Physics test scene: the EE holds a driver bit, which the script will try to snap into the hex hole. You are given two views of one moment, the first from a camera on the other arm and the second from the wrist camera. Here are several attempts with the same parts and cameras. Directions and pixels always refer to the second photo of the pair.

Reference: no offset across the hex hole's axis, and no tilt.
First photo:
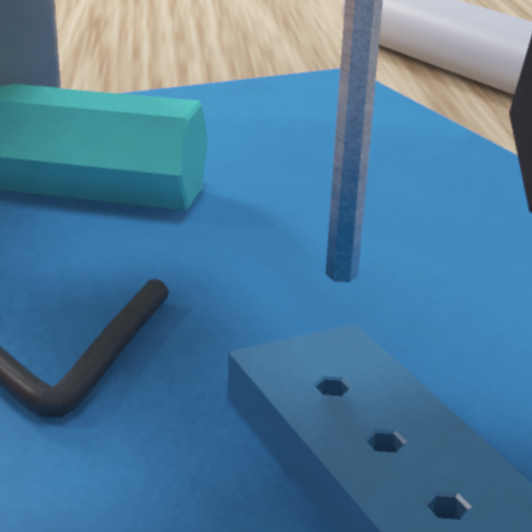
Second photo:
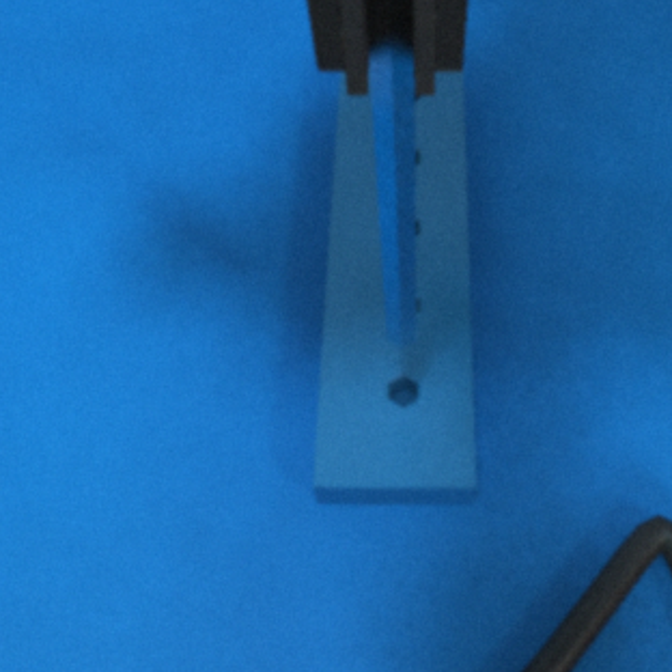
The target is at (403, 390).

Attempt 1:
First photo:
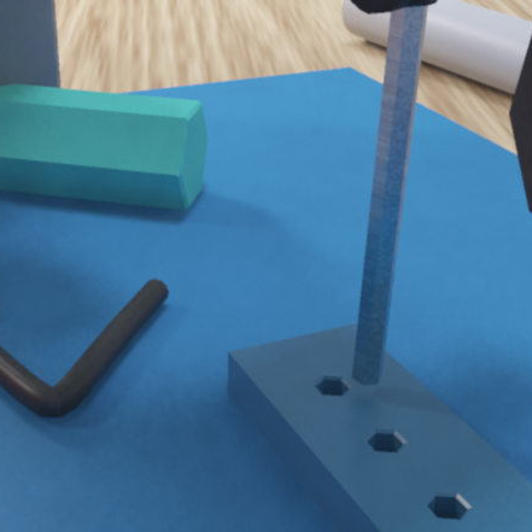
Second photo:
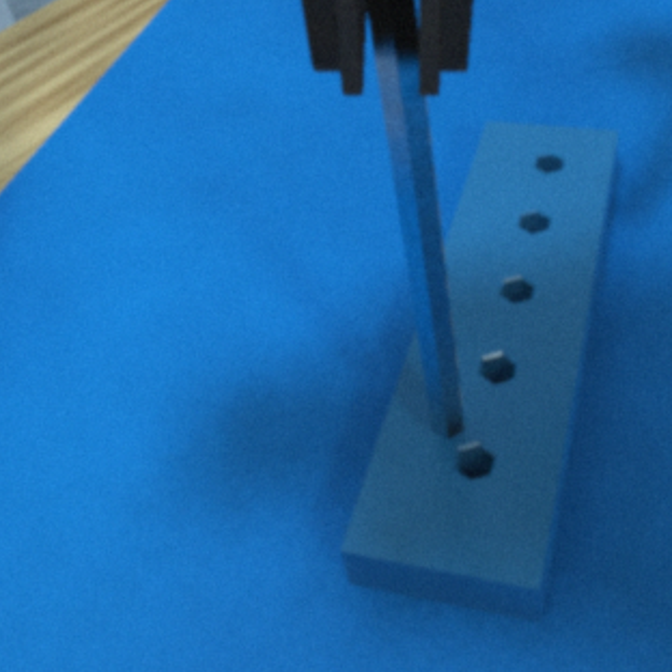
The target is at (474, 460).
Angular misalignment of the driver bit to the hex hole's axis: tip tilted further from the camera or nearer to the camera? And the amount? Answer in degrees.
nearer, 1 deg
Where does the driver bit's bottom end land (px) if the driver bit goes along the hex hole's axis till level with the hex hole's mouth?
(449, 435)
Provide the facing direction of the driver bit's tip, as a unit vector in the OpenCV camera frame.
[0.11, 0.75, 0.65]
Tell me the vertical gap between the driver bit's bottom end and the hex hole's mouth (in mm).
2 mm

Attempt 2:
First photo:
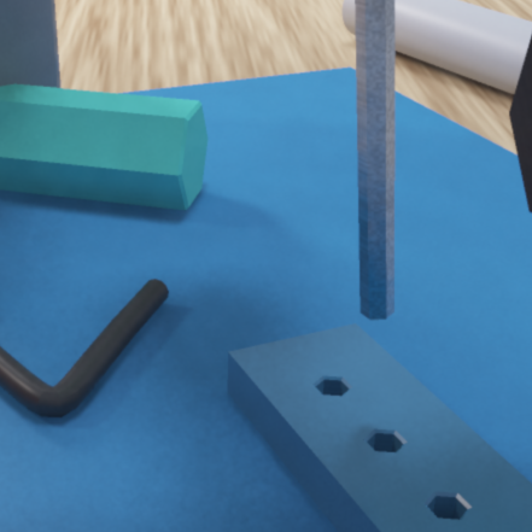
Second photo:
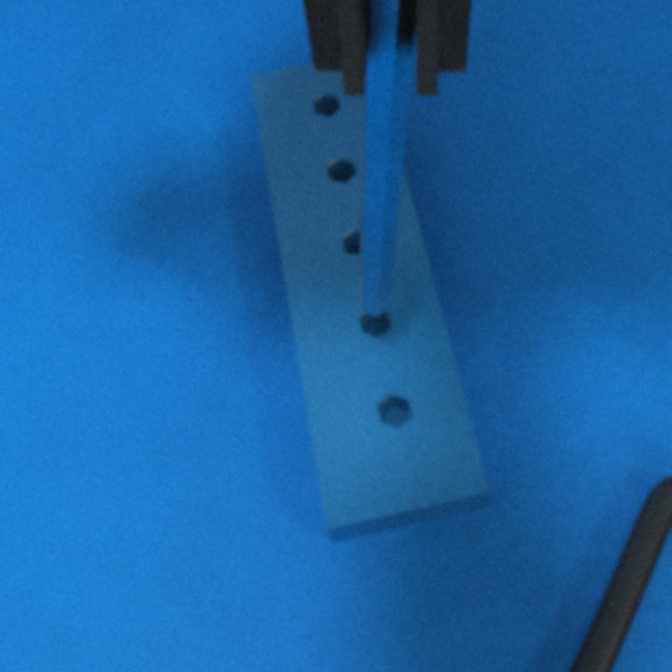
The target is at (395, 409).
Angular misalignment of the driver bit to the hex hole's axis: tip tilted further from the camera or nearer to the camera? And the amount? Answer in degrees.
further, 4 deg
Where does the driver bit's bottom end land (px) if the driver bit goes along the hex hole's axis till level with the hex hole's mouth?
(380, 354)
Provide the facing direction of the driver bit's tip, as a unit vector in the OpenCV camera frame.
[-0.06, 0.49, 0.87]
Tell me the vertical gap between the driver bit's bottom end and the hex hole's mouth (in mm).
19 mm

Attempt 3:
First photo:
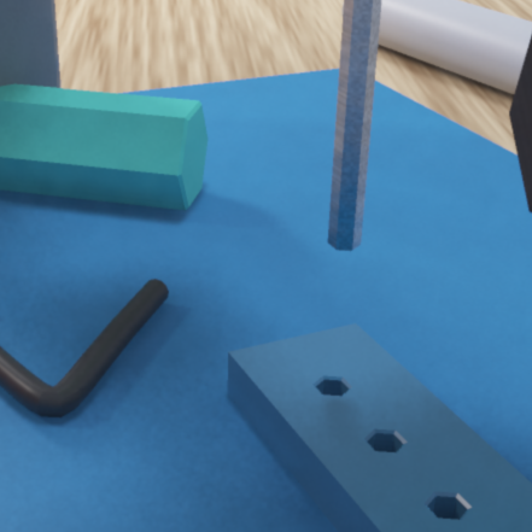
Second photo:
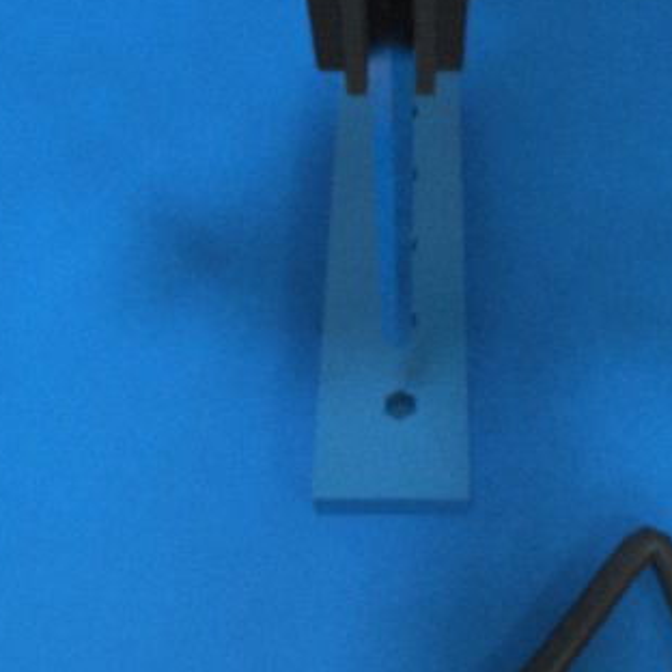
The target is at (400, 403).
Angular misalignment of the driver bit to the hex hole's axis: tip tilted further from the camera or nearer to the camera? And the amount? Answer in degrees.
0 deg
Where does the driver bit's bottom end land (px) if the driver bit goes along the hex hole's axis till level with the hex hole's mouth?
(400, 403)
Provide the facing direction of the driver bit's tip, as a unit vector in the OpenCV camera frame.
[-0.01, 0.56, 0.83]
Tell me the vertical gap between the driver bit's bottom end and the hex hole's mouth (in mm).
25 mm
